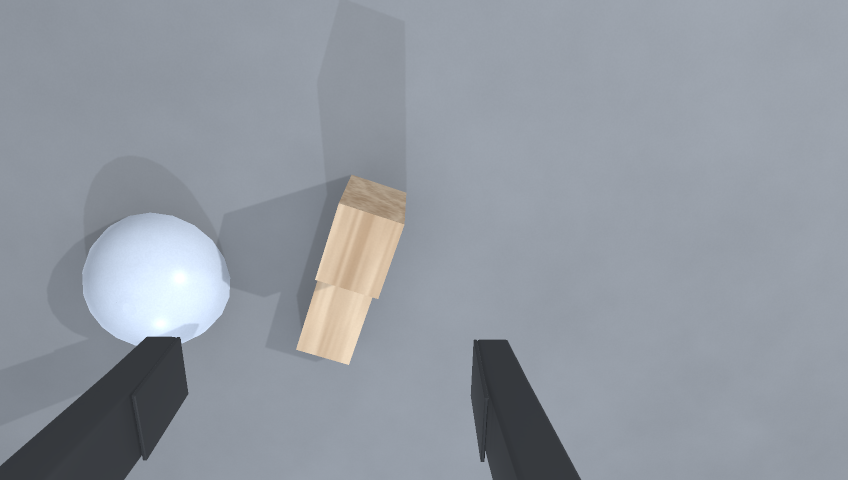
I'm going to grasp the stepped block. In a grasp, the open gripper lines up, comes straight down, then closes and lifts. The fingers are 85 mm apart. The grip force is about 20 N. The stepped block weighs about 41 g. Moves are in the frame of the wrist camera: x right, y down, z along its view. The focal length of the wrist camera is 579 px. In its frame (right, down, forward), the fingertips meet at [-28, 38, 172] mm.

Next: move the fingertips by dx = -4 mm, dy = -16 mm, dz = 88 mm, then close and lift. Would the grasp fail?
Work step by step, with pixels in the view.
Open fingertips: [256, 286] and [446, 288]
Their height above the table: 28 mm
Way in: clear.
The fingers overlap it by 20 mm from their tips.
They only catch its edge, so the first finger pushes it aside.
Answer: Yes
